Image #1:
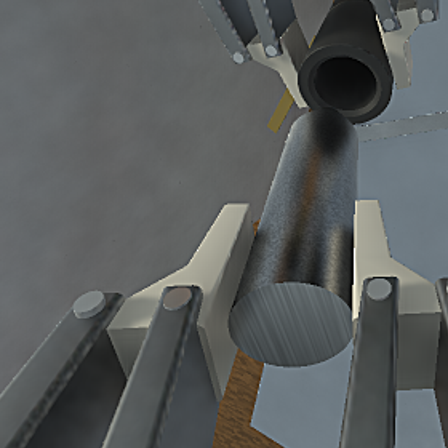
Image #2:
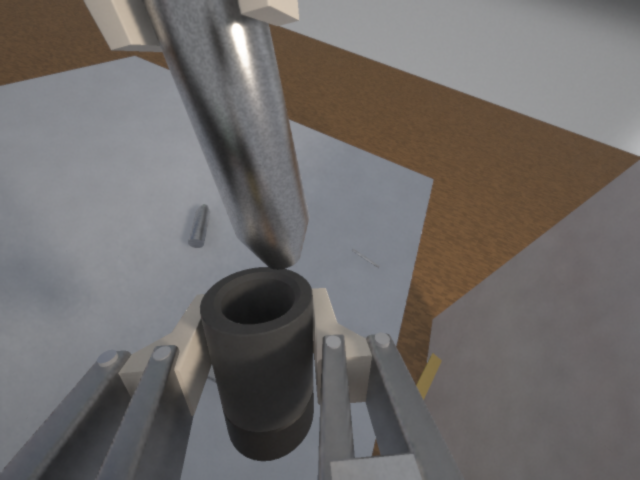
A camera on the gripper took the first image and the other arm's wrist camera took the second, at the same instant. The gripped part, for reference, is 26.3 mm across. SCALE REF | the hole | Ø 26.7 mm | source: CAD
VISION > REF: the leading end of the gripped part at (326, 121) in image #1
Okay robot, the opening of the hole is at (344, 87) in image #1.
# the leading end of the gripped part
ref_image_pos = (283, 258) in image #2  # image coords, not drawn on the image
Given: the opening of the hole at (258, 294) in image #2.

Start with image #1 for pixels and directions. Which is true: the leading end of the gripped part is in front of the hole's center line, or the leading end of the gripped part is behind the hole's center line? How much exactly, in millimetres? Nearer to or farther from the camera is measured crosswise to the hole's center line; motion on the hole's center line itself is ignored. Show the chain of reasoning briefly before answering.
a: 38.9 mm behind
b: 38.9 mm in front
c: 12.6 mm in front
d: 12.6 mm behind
Image #1: leading end at (326, 121), hole at (344, 87)
Image #2: leading end at (283, 258), hole at (258, 294)
Let g be the gap along the axis, d the offset away from image #1's camera, and s the offset to the right in image #1
s ≈ -2.5 mm
In image #1 it looks 15.8 mm out along the axis: 0.56 g + 0.83 d + 0.01 s = 15.8
In image #2 it looks 11.9 mm out along the axis: 0.81 g + 0.41 d + 0.42 s = 11.9
Solving: g = 9.6 mm, d = 12.6 mm
Answer: d

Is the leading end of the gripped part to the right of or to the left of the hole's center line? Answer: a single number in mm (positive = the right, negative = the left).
-2.5

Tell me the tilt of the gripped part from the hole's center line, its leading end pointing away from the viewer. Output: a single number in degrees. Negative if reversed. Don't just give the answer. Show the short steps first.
If it were straight, the gripped part would be seen about 39° from end-on
It's seen about 28° from end-on
Its back end leans 39 - 28 = 11° toward the viewer, so its leading end points away from the viewer
Answer: 11

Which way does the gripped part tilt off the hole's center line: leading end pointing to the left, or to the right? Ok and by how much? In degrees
4° left
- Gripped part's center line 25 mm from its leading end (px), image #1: (321, 154)
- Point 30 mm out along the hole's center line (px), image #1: (330, 132)
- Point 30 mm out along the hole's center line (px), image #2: (249, 216)
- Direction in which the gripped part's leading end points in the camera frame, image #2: [0.17, 0.83, 0.53]
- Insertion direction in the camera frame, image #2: [0.00, 0.91, 0.41]
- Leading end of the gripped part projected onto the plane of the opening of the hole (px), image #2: (284, 279)
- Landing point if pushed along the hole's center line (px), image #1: (331, 108)

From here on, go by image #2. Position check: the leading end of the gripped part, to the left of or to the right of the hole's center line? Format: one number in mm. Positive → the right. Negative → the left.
10.3

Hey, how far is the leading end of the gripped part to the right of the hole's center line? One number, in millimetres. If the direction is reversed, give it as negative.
10.3
